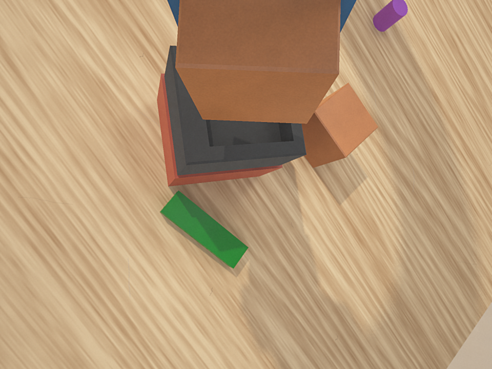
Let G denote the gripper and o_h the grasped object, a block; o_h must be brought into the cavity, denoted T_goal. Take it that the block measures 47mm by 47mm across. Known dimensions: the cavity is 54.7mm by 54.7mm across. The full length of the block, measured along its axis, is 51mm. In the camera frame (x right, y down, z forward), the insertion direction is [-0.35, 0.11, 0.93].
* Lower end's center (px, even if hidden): (256, 72)
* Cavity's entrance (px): (247, 99)
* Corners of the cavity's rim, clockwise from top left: (196, 54), (280, 58), (293, 141), (209, 146)
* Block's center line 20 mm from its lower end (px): (257, 48)
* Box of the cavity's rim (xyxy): [196, 54, 293, 146]
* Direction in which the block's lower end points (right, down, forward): [0.01, 0.08, 1.00]
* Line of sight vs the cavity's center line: 30°
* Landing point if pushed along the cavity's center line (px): (230, 105)
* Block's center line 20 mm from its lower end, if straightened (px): (275, 48)

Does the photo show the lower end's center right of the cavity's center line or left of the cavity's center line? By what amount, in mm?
10.6 mm left

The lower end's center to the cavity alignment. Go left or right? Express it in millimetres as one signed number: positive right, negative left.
+10.6

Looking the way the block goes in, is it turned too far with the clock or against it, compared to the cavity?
With it

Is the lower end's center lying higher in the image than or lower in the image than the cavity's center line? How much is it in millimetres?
5.3 mm lower

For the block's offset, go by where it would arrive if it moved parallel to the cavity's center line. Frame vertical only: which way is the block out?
Toward the bottom

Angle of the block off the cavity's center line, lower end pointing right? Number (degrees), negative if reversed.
+21
